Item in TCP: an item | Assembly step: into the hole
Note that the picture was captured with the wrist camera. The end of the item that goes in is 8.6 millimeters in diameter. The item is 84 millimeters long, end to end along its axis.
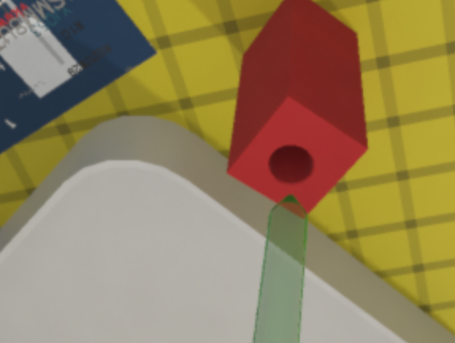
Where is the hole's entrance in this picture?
(290, 165)

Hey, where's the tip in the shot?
(290, 198)

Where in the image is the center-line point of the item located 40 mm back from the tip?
(278, 318)

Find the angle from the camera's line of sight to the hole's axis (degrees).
33°

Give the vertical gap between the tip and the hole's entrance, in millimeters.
11.1 mm

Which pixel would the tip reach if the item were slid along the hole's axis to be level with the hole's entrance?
(291, 170)

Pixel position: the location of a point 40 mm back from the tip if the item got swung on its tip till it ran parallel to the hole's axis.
(286, 320)
